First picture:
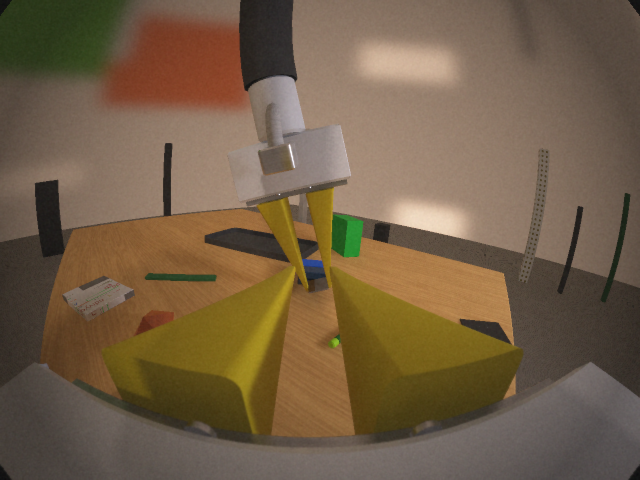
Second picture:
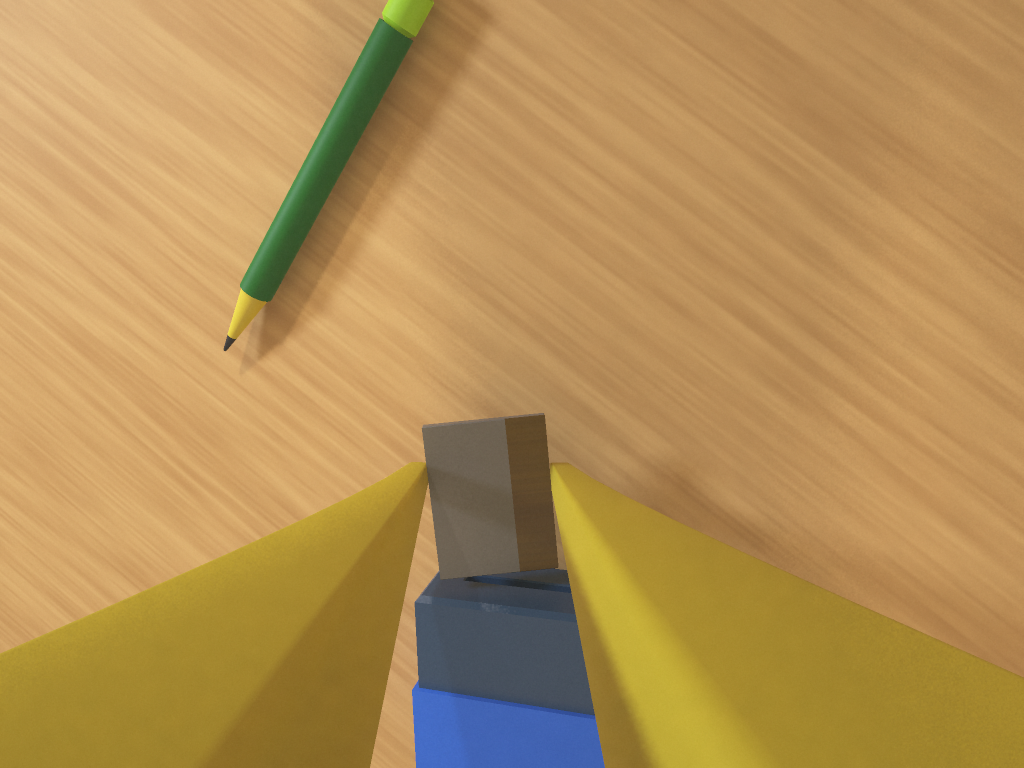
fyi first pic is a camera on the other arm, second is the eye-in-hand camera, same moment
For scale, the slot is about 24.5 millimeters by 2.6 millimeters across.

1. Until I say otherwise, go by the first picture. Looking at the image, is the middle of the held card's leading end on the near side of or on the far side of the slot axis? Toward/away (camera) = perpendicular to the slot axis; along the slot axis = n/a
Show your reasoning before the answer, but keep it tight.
The first picture: leading end at (317, 279), slot at (314, 279)
The second picture: leading end at (499, 572), slot at (523, 583)
Let g be the gap along the axis, d the offset away from the first picture's camera, and s the offset to the right in the first picture
s ≈ 4.2 mm
In the first picture it looks -1.1 mm out along the axis: 0.41 g + 0.91 d - 0.01 s = -1.1
In the second picture it looks 2.3 mm out along the axis: 0.88 g + 0.45 d + 0.13 s = 2.3
Solving: g = 3.4 mm, d = -2.7 mm
So: Near side
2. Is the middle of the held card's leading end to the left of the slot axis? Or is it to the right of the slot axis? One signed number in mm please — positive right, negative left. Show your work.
Leading end at (317, 279), slot at (314, 279)
Gap along the axis ≈ 3.3 mm
Pushed straight in, it lands at (317, 278)
Its miss has a component of 3.2 px right
Scale that way ≈ 0.77 px/mm
Offset = 3.2 / 0.77 = 4.2 mm
So: +4.2
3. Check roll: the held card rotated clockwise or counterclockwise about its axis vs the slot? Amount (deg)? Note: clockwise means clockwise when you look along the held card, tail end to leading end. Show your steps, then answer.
Across its leading end, its midline runs from (308, 281) to (326, 277)
Matched to the slot, that would run from (308, 279) to (326, 280)
So it's rolled about 17° counterclockwise
So: Counterclockwise, 17°
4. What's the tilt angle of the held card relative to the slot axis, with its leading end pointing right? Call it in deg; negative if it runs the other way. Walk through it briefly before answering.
Leading end at (317, 279)
30 mm back along its center line: (318, 290)
If it were straight, that would be at (316, 289)
The difference has a component of 2.1 px right
At about 0.85 px/mm, that's 2.1 / 0.85 = 2.5 mm
Its tail end leans asin(2.5 / 30) = 5° that way, so its leading end points left
So: -5
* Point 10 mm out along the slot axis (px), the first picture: (313, 283)
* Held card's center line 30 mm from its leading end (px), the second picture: (484, 429)
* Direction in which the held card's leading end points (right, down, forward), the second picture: [0.10, 0.98, 0.19]
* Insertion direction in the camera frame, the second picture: [0.02, 0.98, 0.22]
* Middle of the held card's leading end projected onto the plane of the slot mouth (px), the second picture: (499, 586)
